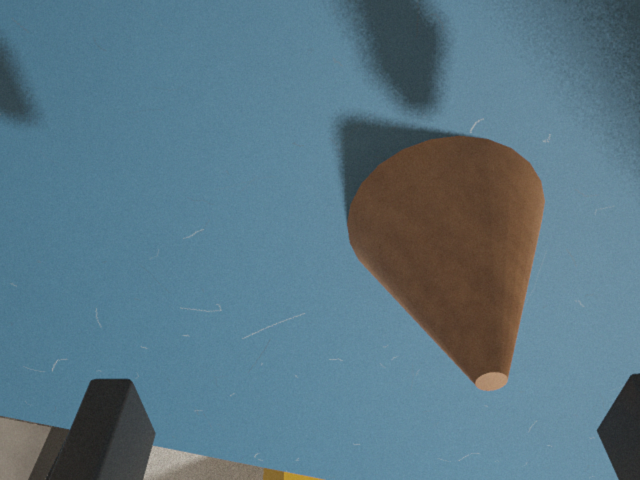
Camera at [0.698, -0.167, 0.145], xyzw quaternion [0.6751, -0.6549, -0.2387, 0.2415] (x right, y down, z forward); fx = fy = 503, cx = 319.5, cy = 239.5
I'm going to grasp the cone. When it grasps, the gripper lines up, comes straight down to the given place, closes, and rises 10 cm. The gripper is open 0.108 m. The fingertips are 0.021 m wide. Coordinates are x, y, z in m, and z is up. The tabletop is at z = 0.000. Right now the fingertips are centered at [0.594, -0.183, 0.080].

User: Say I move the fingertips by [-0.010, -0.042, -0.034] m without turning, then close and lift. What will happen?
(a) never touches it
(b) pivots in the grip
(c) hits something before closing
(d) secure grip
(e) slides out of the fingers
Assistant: d
